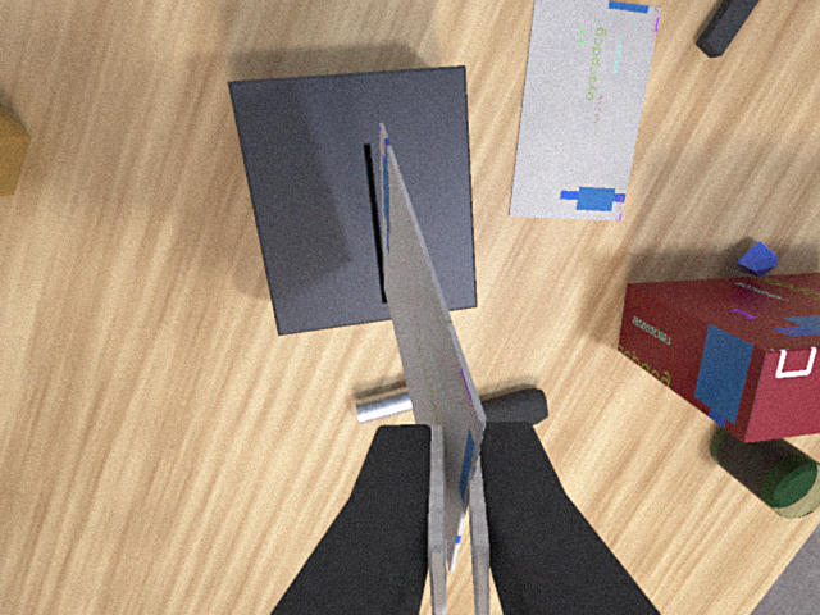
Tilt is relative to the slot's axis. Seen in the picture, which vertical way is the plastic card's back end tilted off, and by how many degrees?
Down, 25°
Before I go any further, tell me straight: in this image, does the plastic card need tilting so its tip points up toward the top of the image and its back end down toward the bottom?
No
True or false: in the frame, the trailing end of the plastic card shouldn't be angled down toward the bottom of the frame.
True
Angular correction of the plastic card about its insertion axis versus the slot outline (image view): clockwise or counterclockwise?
counterclockwise
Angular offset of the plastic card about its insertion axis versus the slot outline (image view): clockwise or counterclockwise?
clockwise
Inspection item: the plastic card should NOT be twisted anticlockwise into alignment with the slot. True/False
False
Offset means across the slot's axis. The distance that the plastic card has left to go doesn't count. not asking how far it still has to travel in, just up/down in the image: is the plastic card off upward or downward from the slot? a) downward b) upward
b
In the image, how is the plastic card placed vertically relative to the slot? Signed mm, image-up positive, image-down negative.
+8.5 mm
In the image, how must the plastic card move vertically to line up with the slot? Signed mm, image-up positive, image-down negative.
-8.5 mm
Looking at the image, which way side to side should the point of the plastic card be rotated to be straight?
Right
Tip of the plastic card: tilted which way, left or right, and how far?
2° to the left
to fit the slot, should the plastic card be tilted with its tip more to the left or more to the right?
right
